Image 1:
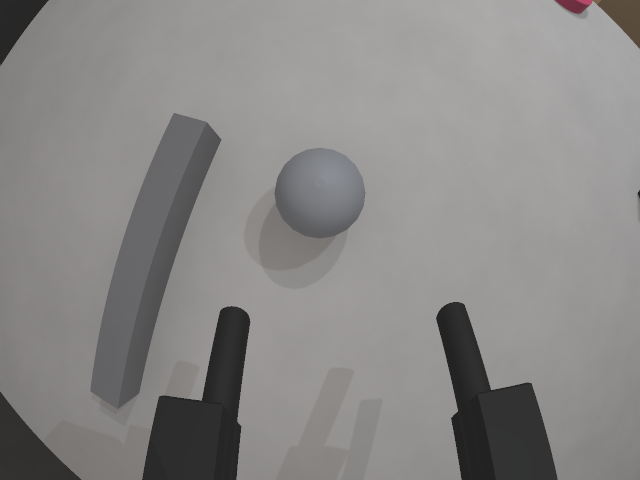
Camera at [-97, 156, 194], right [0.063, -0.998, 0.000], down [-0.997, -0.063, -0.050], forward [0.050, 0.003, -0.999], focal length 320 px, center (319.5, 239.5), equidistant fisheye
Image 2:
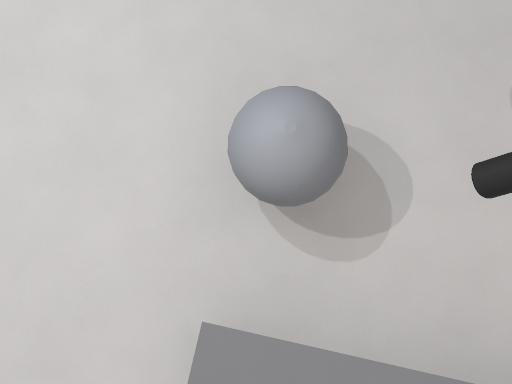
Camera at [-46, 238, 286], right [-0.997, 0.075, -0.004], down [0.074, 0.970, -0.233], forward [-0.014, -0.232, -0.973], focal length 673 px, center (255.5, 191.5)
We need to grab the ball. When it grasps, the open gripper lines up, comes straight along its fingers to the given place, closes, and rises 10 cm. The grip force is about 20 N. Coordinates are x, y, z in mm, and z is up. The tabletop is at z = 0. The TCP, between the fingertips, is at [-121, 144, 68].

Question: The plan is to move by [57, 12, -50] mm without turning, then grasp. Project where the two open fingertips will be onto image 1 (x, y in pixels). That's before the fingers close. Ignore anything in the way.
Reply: [254, 196] and [391, 195]

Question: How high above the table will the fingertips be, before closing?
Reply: 19 mm

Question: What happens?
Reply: It's held firmly, and lifts cleanly.

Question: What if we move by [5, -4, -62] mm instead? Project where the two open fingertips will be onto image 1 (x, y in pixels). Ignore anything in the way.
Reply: [280, 289] and [408, 287]

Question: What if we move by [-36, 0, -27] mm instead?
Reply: [259, 374] and [410, 371]
